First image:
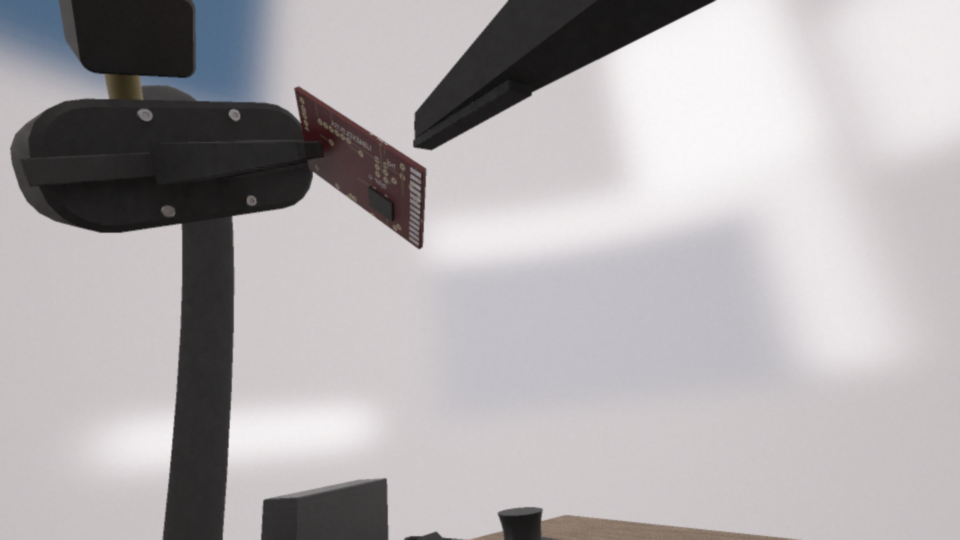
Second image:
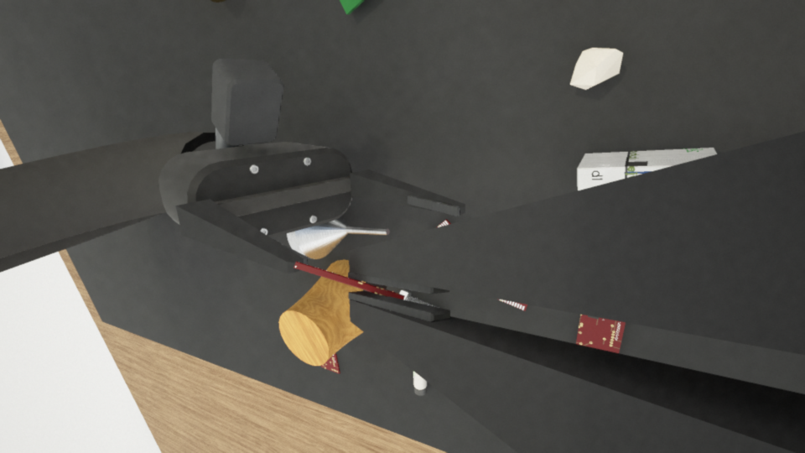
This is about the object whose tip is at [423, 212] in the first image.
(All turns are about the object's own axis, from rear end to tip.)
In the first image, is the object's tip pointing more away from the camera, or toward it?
toward
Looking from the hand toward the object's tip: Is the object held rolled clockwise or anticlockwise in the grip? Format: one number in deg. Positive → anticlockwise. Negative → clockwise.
-18
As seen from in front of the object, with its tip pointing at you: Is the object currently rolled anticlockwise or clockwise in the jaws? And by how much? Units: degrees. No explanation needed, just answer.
anticlockwise, 18°
